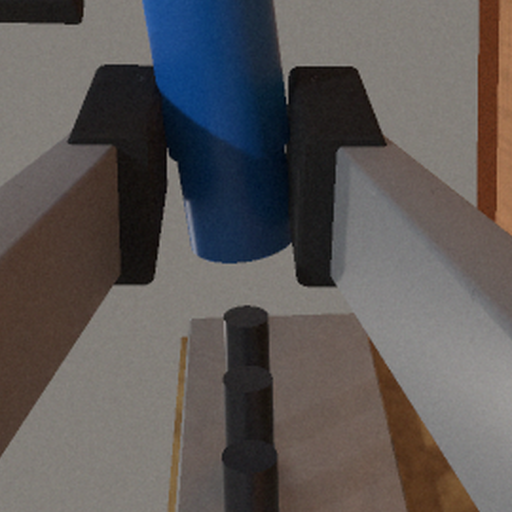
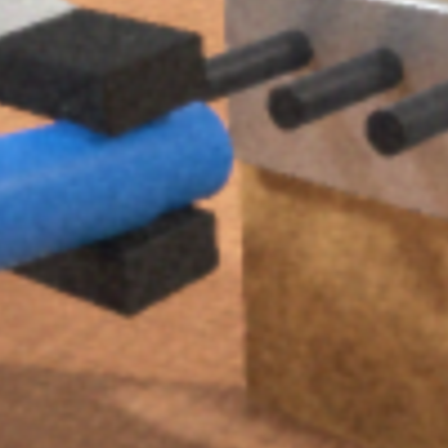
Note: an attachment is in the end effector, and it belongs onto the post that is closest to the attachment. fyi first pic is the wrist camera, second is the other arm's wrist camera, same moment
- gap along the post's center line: 22.1 mm
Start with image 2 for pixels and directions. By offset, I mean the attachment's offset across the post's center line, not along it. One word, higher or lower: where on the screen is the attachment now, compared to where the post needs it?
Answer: lower
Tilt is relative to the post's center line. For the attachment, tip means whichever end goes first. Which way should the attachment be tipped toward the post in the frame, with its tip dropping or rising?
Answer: rising
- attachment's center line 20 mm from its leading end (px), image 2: (98, 175)
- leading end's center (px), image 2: (195, 149)
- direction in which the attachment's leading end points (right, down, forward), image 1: [0.15, 0.91, 0.38]
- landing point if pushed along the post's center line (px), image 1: (248, 374)
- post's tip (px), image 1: (247, 378)
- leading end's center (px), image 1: (243, 240)
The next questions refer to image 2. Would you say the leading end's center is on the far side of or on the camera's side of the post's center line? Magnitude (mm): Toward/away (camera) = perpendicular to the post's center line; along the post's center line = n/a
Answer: 1.0 mm to the camera's side
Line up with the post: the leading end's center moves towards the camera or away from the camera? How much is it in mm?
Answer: 1.0 mm away
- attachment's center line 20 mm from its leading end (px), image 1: (223, 108)
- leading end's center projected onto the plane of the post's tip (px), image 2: (291, 111)
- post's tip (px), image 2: (284, 108)
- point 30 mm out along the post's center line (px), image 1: (240, 193)
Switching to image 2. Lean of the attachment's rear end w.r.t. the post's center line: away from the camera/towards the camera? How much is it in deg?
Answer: 3° towards
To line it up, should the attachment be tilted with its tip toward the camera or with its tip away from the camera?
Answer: Tilt it 3° with its tip toward the camera.
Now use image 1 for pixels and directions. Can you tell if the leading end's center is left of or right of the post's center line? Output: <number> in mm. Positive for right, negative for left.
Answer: 0.2
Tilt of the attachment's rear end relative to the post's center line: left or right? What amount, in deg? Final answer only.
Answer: 6° left
